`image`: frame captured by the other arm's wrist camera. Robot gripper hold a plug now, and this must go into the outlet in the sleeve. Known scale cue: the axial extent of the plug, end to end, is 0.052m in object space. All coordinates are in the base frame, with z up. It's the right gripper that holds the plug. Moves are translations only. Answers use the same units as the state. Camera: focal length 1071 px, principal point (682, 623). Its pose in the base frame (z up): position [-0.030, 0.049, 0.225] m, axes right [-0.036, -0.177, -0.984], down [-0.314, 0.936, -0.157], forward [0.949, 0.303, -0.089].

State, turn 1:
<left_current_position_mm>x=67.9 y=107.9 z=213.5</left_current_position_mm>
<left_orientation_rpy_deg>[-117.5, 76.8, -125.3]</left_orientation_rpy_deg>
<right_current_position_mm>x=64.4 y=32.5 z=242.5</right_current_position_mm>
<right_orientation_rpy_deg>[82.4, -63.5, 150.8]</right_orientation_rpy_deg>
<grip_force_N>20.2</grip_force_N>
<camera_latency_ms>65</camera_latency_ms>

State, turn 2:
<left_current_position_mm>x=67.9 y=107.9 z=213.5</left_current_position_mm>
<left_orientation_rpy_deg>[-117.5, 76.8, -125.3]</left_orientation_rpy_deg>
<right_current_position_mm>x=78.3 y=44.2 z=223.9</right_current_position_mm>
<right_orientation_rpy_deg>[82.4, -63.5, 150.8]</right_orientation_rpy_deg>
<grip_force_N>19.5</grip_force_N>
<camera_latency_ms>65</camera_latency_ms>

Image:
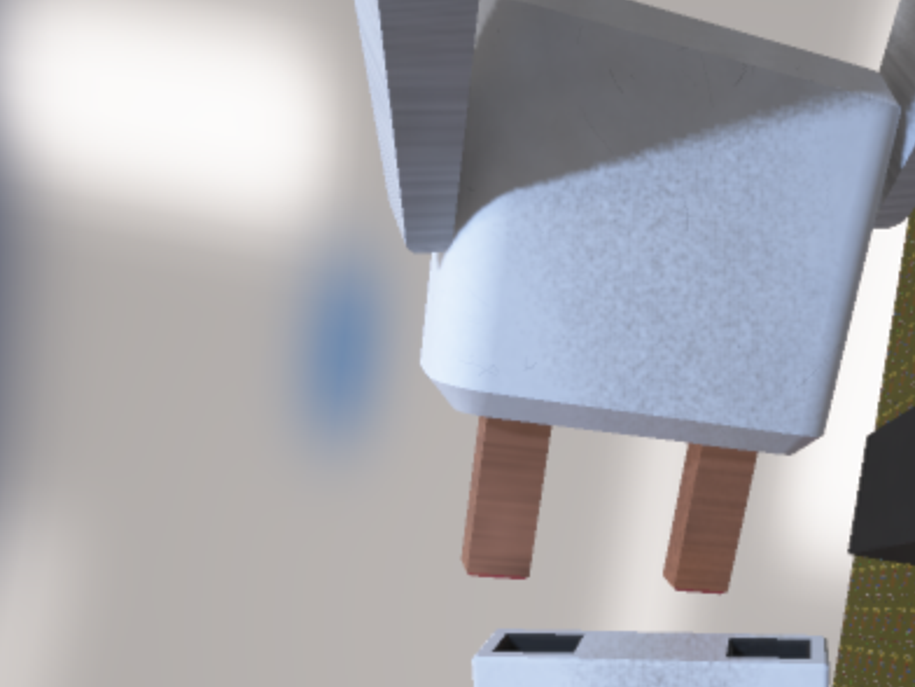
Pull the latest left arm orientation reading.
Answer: [-117.5, 76.8, -125.3]
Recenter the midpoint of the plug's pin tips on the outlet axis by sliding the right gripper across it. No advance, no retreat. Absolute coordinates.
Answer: x=65.2 y=43.1 z=218.4
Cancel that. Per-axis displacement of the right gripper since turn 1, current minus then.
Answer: x=13.9 y=11.7 z=-18.6
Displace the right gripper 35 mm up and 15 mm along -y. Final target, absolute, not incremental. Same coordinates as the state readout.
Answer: x=78.3 y=29.2 z=258.9
